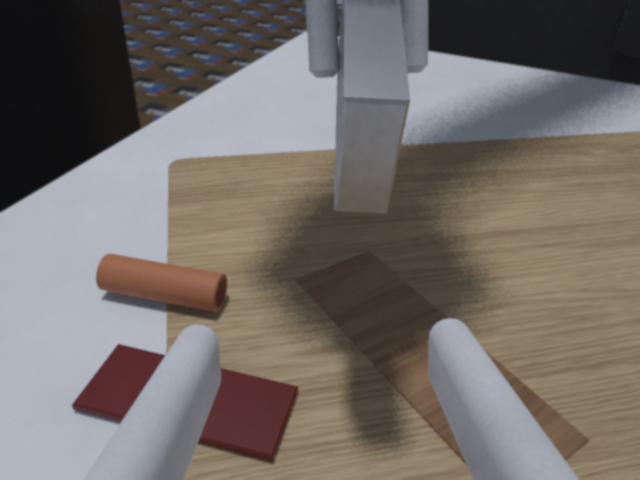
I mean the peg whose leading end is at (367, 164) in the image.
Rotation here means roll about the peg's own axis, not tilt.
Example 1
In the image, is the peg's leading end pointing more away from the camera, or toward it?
Toward

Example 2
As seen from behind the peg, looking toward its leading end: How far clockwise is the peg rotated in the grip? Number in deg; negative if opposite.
-7.2
